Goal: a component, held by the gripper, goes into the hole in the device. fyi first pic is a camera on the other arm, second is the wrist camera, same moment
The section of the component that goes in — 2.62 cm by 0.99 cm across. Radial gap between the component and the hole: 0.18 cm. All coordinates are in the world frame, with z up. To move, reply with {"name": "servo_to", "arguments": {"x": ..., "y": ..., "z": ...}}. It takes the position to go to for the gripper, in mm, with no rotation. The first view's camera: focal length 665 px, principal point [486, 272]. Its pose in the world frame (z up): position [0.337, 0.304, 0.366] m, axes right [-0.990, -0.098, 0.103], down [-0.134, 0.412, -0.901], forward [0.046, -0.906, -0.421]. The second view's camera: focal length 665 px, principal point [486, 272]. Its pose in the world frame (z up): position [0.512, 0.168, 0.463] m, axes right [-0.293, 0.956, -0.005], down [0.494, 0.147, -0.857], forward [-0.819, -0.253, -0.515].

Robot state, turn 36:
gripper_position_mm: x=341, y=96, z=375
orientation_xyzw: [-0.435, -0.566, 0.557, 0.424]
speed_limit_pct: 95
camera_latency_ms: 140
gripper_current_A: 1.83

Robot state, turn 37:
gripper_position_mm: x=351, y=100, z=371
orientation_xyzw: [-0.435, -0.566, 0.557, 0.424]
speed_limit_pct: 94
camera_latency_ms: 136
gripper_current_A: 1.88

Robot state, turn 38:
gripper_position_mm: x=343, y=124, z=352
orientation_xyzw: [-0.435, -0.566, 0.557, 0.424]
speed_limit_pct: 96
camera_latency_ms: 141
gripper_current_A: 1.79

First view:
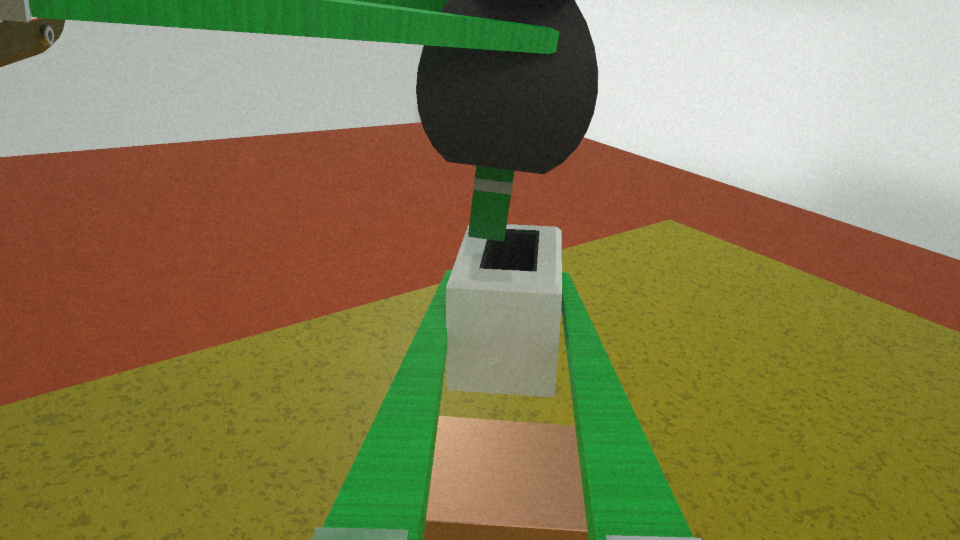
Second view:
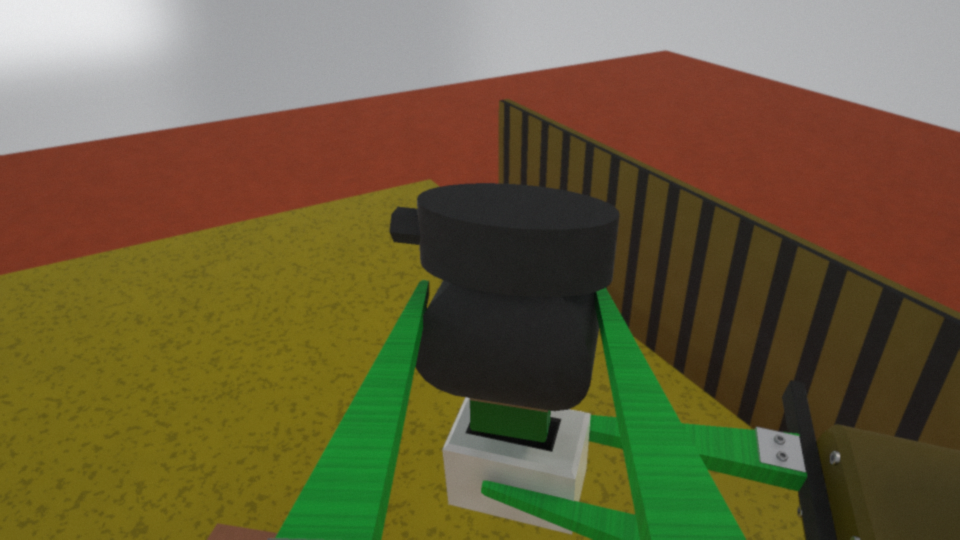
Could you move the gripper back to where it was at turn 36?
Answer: {"name": "servo_to", "arguments": {"x": 341, "y": 96, "z": 375}}
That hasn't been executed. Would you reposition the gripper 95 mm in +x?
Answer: {"name": "servo_to", "arguments": {"x": 438, "y": 124, "z": 352}}
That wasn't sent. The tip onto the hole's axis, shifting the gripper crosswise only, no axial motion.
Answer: {"name": "servo_to", "arguments": {"x": 336, "y": 123, "z": 353}}
